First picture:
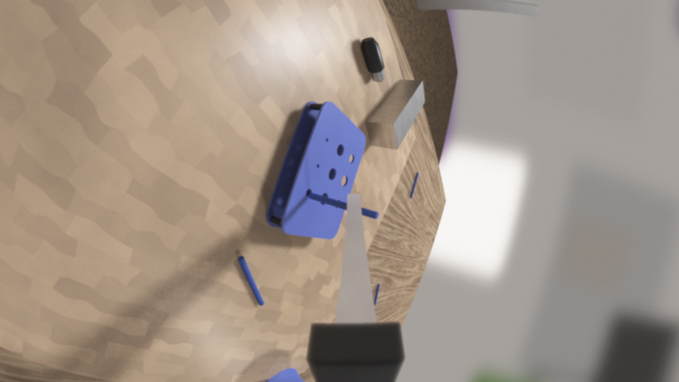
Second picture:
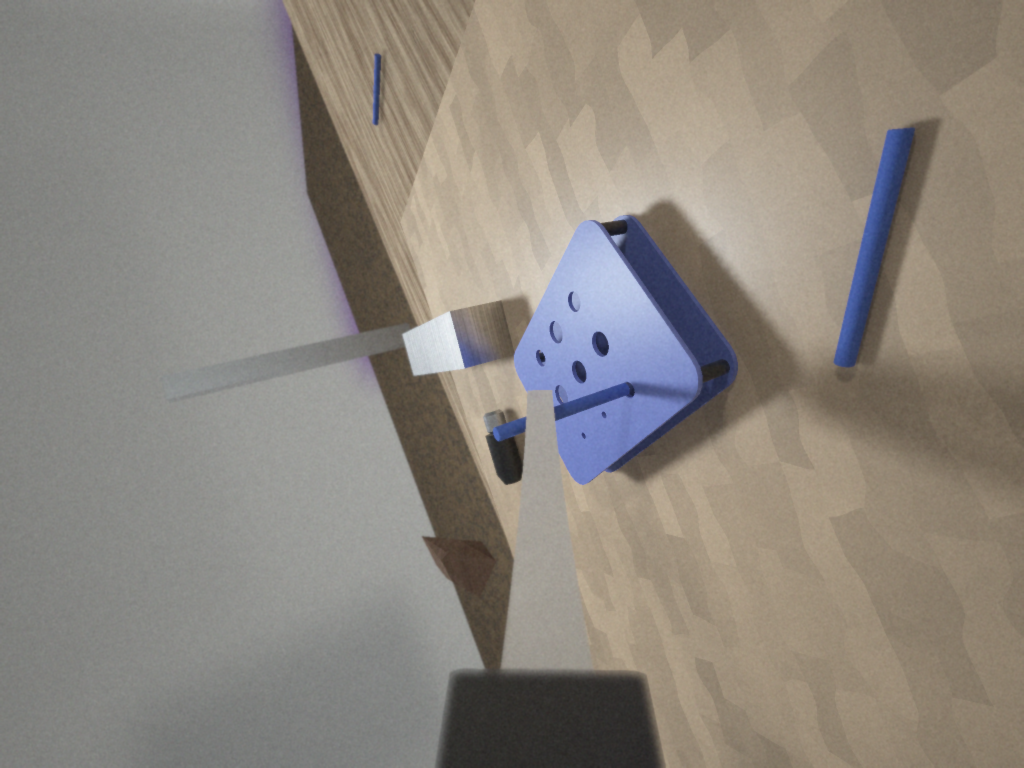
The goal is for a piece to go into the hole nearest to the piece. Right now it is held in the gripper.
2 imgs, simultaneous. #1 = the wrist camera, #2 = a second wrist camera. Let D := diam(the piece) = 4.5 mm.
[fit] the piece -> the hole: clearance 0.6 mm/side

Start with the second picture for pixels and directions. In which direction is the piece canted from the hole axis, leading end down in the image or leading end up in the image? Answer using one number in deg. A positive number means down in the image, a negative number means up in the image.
0

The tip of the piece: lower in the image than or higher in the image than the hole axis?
higher

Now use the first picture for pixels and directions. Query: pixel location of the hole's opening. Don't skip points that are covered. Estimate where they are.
(308, 193)

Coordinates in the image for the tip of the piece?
(310, 195)

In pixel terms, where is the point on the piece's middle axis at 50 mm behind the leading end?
(375, 215)

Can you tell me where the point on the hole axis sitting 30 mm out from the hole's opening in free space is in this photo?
(344, 203)

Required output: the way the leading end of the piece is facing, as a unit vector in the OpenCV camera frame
[-0.82, -0.22, 0.53]

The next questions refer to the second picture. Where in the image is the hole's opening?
(628, 390)

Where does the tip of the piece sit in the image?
(625, 388)

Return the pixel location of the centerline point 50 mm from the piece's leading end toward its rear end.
(499, 433)

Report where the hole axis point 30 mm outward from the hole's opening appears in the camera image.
(558, 415)

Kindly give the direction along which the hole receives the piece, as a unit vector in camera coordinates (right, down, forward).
[0.86, -0.26, 0.43]

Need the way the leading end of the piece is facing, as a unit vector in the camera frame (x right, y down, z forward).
[0.86, -0.26, 0.43]

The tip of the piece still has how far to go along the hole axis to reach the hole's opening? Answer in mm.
1.9 mm

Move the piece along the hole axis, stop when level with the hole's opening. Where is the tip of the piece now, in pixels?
(629, 387)

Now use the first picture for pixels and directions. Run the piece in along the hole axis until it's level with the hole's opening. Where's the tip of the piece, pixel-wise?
(308, 195)
